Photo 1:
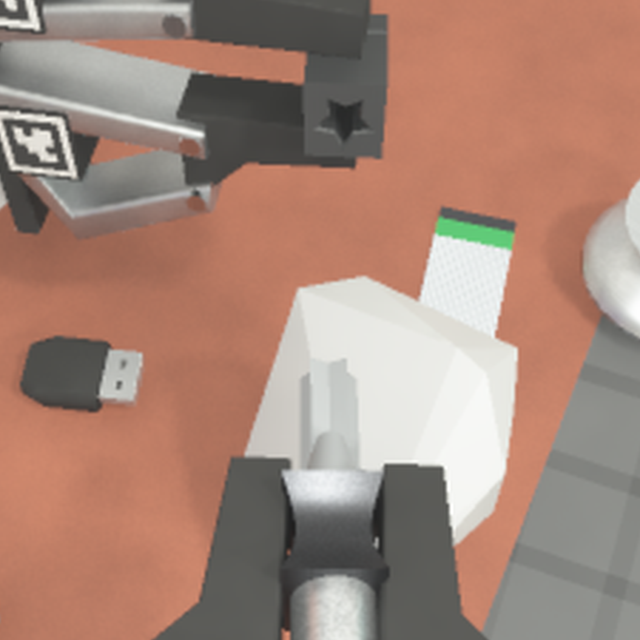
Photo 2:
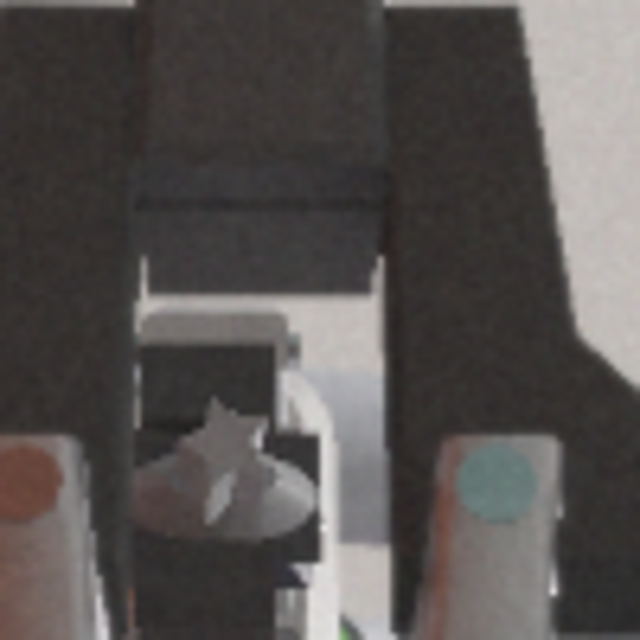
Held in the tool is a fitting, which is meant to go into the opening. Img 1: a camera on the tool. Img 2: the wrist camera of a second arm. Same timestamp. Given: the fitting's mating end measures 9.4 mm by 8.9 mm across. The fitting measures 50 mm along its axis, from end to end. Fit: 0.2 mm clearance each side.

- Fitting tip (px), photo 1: (328, 372)
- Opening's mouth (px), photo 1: (344, 121)
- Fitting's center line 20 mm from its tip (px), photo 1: (330, 478)
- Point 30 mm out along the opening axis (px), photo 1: (338, 231)
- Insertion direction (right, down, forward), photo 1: [0.04, -0.85, 0.53]
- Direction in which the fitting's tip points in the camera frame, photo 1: [-0.02, -0.87, 0.49]
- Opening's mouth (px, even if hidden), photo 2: (259, 197)
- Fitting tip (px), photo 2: (226, 441)
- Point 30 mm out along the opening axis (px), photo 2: (259, 336)
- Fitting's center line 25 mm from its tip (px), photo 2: (219, 496)
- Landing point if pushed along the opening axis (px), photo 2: (215, 202)
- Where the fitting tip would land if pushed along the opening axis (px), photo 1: (341, 136)
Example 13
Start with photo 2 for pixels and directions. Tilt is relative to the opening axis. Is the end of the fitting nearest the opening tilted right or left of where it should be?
right
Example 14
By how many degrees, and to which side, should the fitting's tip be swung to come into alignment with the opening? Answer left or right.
3 degrees, left
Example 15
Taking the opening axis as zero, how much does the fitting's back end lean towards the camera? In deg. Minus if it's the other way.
-4
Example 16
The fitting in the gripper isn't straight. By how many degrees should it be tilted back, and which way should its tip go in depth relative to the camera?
4°, tip away from the camera
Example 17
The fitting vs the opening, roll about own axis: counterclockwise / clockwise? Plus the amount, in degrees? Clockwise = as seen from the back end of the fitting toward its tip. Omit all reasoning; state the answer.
0 degrees
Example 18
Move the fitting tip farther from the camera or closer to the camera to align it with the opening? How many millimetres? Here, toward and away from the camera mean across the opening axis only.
0.3 mm farther
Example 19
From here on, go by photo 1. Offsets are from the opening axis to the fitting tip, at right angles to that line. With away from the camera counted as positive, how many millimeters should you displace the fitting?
-3.2 mm
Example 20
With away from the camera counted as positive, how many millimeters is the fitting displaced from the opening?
3.2 mm
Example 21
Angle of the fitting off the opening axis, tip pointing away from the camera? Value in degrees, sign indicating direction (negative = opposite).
-3
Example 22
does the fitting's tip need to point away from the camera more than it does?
yes
